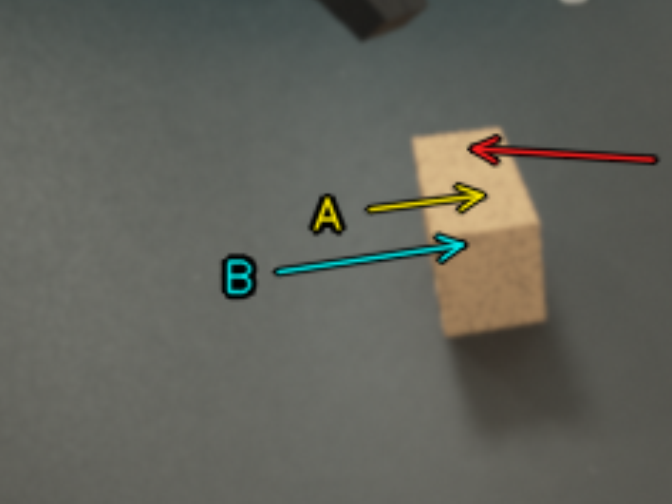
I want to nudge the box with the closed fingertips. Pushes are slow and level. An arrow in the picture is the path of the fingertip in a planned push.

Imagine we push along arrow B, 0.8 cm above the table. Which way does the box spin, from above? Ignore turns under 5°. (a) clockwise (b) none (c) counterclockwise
b
